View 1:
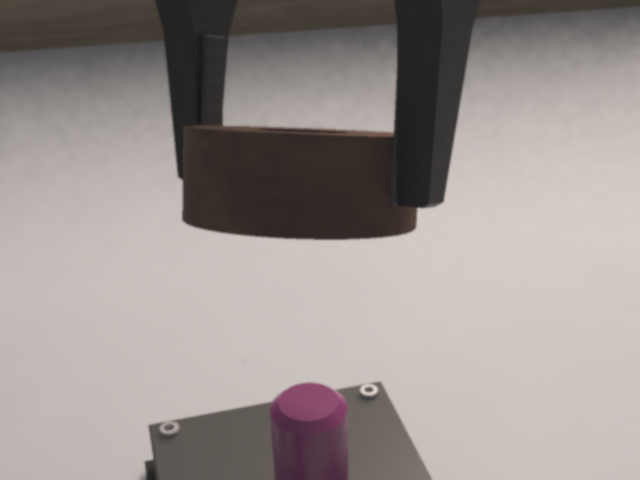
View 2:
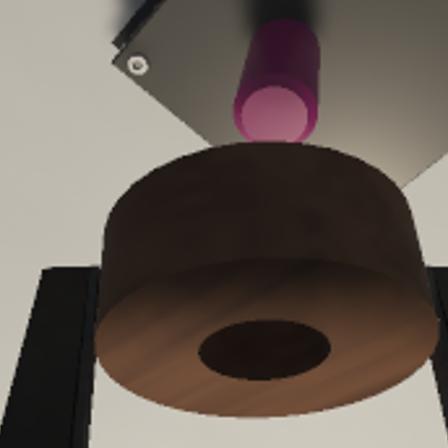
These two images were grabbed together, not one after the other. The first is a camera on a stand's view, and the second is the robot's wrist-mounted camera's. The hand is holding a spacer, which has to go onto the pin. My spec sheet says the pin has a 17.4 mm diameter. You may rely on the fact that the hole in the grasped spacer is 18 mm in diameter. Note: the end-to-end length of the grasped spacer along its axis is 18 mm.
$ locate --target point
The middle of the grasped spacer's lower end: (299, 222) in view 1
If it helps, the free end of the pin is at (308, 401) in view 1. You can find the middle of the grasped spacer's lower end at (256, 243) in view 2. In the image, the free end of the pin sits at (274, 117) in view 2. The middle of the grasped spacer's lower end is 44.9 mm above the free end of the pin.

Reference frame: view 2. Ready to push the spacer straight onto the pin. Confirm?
No. Swing the spacer's rear end 10 degrees to the left and 19 degrees toward the viewer, pivoting on its leading end. Then push it straight on.
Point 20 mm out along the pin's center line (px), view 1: (305, 326)
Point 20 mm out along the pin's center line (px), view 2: (267, 164)
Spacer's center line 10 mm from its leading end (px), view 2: (260, 300)
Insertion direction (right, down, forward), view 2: [0.16, -0.53, 0.83]
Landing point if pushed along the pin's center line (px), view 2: (275, 117)
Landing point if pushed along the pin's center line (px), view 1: (307, 401)
